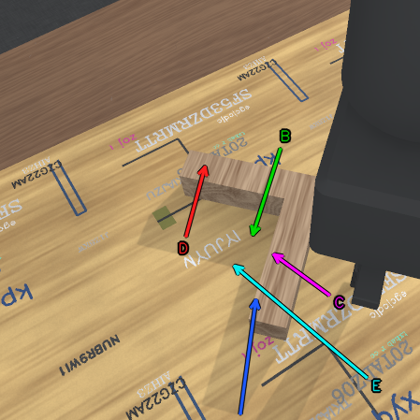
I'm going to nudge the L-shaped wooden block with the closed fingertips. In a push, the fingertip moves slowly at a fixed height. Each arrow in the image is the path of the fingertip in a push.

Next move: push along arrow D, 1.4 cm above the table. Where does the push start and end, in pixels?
From (186, 236) to (204, 167)

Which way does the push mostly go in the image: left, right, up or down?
up

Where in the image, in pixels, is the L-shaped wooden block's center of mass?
(267, 223)

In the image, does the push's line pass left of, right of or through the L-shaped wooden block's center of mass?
Left of it

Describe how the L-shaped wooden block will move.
It slides, and turns clockwise by about 20° (seen from above).
